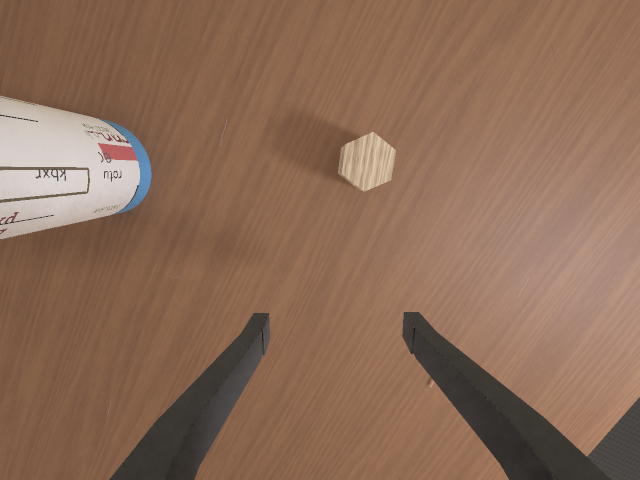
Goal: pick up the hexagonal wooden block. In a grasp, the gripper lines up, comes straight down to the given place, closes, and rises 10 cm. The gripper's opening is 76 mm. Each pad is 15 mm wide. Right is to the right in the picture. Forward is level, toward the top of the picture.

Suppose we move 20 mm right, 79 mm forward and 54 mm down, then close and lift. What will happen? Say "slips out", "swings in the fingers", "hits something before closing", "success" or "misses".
success

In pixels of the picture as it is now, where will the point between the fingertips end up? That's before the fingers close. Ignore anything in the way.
[362, 180]
